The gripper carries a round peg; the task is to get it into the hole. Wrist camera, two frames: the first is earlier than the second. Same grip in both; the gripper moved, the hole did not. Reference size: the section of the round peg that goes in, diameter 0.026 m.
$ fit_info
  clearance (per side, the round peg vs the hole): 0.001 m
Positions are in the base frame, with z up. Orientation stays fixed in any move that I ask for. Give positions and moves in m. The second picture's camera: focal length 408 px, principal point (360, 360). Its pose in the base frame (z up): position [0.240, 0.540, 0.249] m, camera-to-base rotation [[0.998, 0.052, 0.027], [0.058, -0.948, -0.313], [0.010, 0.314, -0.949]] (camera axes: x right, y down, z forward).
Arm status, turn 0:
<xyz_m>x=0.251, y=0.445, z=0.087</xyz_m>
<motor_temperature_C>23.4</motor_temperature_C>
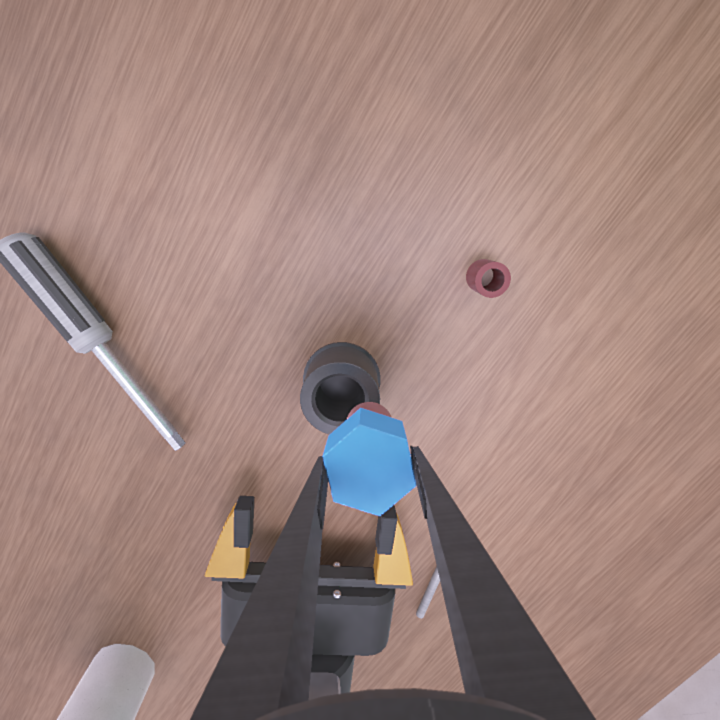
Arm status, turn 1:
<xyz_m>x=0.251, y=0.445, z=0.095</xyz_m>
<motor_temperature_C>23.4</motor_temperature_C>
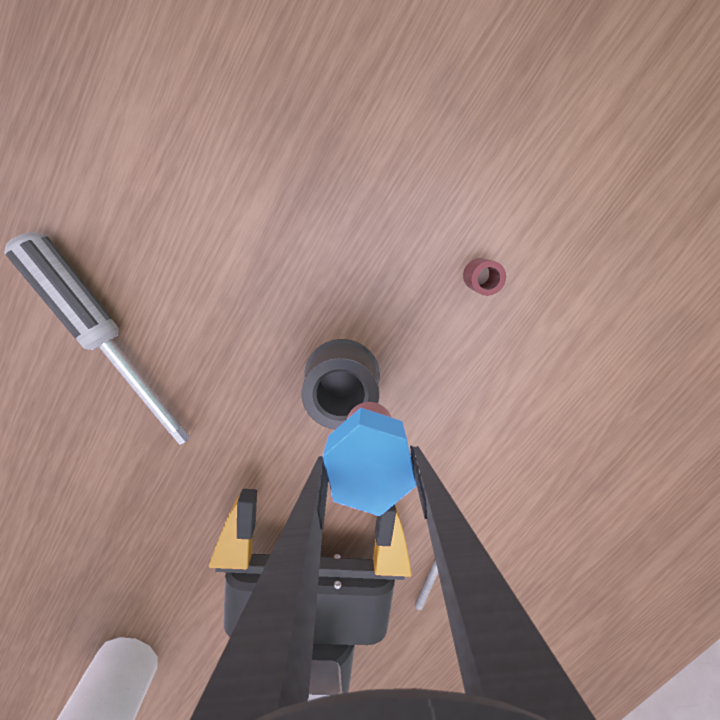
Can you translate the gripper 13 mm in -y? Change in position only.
x=0.000, y=-0.013, z=0.000
